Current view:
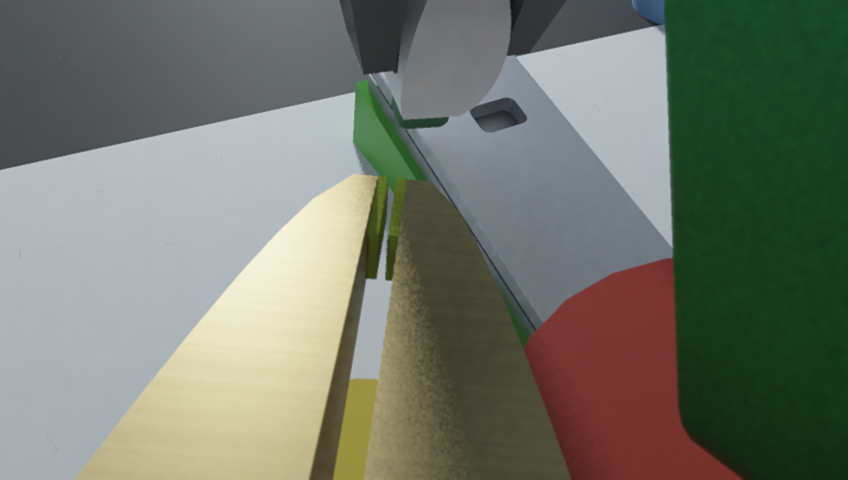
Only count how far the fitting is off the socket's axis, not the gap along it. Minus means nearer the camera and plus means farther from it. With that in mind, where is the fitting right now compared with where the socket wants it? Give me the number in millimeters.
-13 mm
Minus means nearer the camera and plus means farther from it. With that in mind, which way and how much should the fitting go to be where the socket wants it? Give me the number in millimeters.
+13 mm
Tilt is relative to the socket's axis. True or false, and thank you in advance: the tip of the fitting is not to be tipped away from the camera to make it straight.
False
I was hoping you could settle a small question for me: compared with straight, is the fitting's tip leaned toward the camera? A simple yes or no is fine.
Yes
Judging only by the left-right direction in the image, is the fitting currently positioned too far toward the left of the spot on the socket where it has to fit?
Yes
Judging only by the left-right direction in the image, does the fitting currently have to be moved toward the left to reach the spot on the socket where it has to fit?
No
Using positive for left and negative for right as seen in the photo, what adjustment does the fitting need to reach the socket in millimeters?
-19 mm
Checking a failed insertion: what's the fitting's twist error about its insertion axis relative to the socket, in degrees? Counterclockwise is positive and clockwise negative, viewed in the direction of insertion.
-9.4°
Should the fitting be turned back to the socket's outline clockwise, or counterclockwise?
counterclockwise
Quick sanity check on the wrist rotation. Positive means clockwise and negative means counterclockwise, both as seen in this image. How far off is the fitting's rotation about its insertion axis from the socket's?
9.4°
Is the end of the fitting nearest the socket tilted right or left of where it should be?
left
